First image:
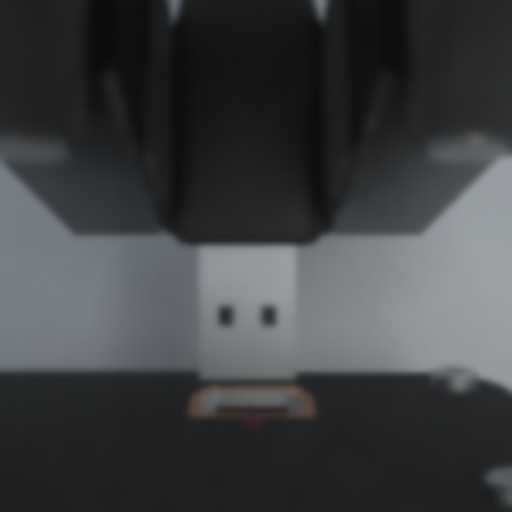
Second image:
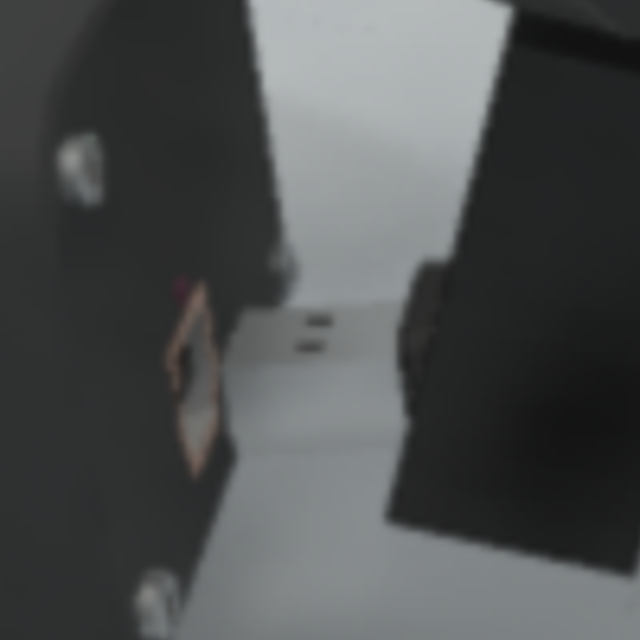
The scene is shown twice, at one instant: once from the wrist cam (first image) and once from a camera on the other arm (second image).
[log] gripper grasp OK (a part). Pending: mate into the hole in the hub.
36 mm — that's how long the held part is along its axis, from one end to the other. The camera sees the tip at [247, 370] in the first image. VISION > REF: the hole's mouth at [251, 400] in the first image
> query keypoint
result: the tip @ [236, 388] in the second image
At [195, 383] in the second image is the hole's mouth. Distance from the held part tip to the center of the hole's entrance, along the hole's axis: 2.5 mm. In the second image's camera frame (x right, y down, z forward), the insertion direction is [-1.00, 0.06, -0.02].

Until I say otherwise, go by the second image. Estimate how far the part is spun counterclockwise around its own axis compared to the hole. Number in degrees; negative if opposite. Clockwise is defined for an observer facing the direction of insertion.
0.0
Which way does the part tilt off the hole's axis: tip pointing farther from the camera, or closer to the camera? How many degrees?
0.0 degrees
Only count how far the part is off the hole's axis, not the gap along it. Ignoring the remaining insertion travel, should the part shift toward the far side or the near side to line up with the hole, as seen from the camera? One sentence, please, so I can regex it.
It should shift toward the near side.
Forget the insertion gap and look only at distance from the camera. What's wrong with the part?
Too far from the camera.
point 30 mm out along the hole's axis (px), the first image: [252, 55]
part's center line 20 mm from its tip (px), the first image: [247, 142]
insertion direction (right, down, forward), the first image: [0.00, 0.99, 0.11]
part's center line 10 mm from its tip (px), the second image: [386, 378]
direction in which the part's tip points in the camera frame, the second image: [-1.00, 0.06, -0.02]
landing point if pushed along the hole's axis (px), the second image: [198, 390]
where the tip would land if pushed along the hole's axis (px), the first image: [247, 398]
